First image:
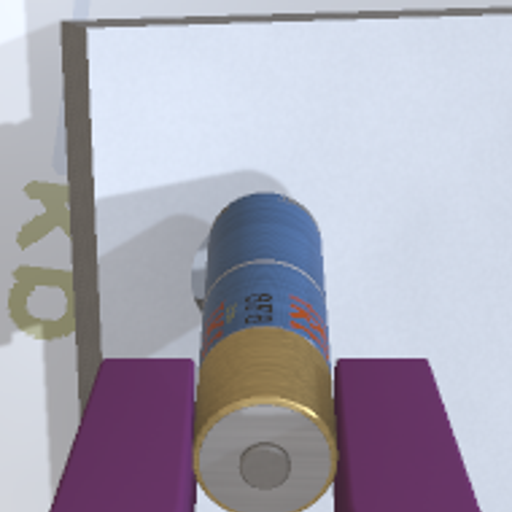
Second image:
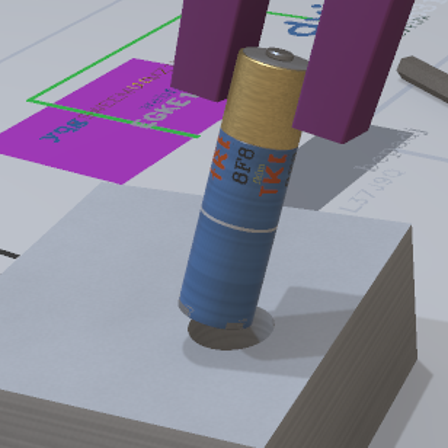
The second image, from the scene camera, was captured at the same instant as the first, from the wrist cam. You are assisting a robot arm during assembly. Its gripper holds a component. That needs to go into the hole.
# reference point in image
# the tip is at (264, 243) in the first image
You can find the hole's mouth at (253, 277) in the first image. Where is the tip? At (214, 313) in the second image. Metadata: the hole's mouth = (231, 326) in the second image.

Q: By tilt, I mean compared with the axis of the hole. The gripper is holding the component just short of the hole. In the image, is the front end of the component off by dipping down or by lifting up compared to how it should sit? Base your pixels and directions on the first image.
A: up
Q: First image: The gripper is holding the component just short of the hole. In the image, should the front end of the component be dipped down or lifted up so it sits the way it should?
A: down
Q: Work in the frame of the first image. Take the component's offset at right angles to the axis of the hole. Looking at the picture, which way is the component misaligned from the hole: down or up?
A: Up
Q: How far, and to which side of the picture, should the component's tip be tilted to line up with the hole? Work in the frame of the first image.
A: 12° to the left
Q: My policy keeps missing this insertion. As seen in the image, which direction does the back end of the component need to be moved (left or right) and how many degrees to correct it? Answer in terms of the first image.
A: Right, 12 degrees
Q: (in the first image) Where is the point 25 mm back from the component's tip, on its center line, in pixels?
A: (264, 338)
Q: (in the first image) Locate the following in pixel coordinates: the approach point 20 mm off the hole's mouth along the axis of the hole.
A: (290, 308)
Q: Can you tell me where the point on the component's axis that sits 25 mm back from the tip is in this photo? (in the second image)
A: (246, 189)
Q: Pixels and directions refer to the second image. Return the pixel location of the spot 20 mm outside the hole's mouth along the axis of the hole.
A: (221, 233)
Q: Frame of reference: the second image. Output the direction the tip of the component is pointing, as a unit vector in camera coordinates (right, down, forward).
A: [-0.20, 0.94, 0.26]
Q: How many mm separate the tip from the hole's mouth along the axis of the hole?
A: 6 mm
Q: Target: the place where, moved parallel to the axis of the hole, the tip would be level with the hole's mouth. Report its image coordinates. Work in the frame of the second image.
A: (217, 340)
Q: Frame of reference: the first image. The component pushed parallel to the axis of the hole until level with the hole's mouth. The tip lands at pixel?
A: (254, 235)
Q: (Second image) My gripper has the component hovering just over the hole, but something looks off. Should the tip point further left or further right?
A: Further right.
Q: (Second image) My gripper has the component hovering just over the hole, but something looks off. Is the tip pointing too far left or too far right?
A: Too far left.
